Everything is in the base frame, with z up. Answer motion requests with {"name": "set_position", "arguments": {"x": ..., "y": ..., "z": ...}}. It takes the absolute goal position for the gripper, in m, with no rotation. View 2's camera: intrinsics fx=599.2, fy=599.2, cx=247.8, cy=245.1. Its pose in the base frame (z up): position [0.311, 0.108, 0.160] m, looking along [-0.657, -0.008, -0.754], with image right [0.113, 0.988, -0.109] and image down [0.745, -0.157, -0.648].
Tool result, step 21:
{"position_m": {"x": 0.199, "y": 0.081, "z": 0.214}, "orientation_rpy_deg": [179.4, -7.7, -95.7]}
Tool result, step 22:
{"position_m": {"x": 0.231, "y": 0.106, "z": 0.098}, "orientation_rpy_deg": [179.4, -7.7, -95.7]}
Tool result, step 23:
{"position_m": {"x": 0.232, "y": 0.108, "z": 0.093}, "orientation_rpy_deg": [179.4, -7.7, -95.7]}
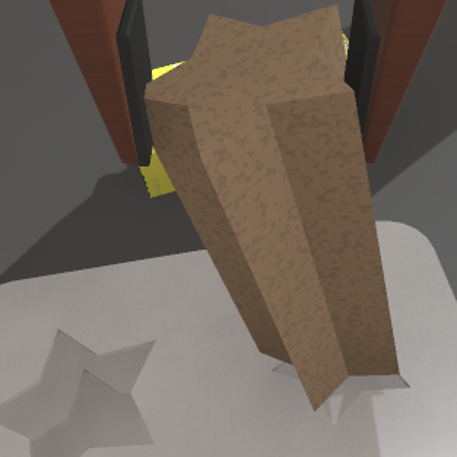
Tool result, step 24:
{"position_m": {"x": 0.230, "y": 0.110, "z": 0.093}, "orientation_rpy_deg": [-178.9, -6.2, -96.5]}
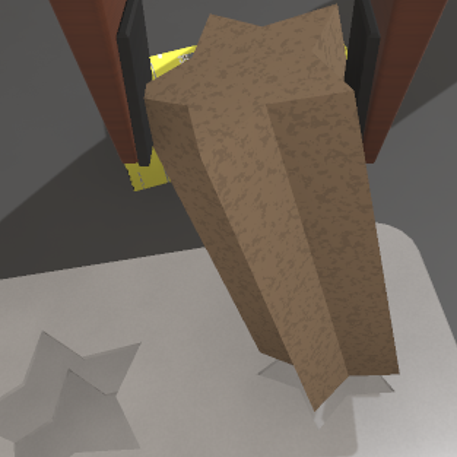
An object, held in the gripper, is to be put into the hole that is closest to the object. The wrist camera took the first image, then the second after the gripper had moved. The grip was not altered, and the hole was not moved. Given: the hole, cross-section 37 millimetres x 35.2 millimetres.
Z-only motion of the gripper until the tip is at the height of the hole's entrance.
{"name": "set_position", "arguments": {"x": 0.230, "y": 0.110, "z": 0.083}}
